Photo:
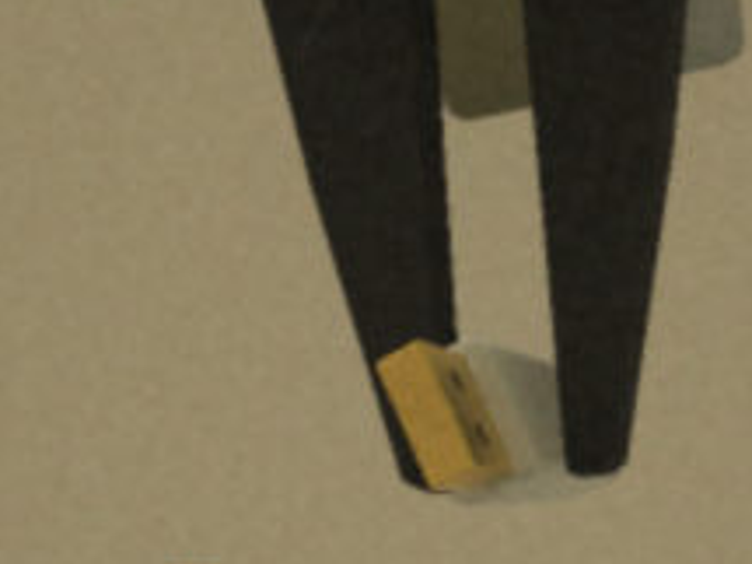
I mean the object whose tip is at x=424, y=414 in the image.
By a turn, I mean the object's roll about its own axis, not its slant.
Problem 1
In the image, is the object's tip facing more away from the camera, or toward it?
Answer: Toward

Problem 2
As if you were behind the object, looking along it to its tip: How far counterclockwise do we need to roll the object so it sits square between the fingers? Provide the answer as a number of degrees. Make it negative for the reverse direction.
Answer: +19

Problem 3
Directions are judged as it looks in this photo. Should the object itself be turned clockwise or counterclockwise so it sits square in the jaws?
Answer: Clockwise
